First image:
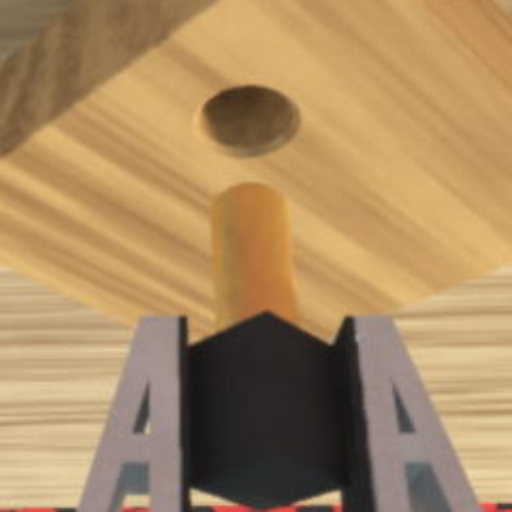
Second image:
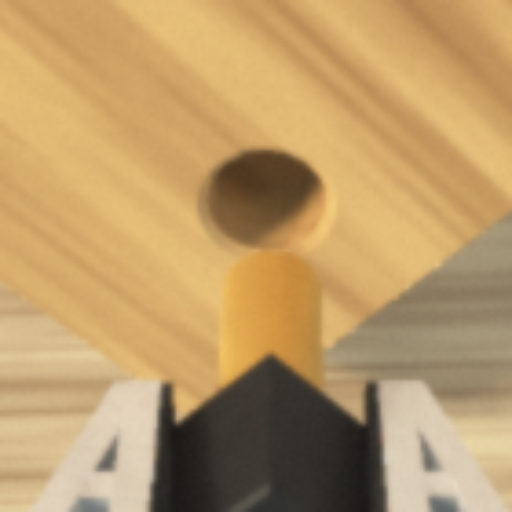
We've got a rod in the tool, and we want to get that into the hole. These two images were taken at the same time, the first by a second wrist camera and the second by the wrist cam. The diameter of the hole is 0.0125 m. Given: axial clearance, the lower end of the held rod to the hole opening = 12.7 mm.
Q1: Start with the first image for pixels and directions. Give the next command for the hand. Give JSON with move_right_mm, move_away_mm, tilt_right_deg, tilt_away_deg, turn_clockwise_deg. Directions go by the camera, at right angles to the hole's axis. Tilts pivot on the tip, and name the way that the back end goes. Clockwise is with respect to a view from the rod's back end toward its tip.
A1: {"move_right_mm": 0.5, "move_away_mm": 0.1, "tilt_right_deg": -1, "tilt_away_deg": 0, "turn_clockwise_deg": 0}
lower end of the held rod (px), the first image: (247, 199)
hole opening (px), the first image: (246, 123)
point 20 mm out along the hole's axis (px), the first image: (254, 247)
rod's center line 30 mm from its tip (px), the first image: (265, 419)
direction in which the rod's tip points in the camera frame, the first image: [-0.01, -0.85, 0.53]
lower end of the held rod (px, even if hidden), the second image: (272, 282)
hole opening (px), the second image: (267, 206)
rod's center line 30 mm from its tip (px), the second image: (269, 497)
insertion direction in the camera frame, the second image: [-0.02, -0.70, 0.71]
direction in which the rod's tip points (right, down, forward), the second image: [-0.01, -0.70, 0.71]
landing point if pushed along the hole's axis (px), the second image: (272, 207)
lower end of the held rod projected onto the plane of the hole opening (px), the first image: (242, 123)
